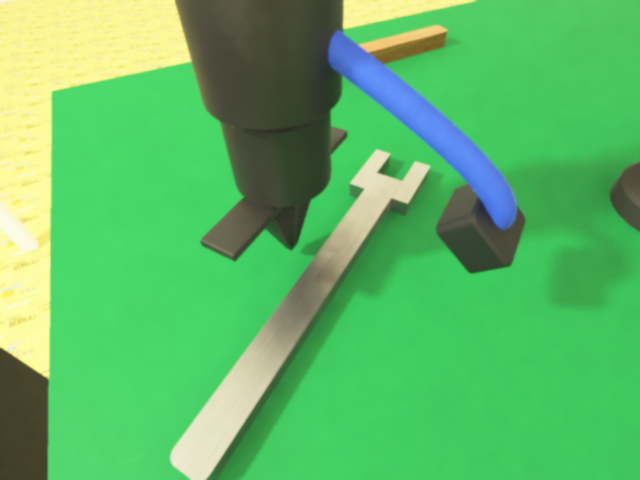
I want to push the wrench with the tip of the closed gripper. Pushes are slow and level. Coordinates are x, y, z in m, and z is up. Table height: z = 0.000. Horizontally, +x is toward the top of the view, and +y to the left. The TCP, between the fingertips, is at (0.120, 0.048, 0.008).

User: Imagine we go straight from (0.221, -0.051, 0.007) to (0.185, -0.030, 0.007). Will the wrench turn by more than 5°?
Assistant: No.
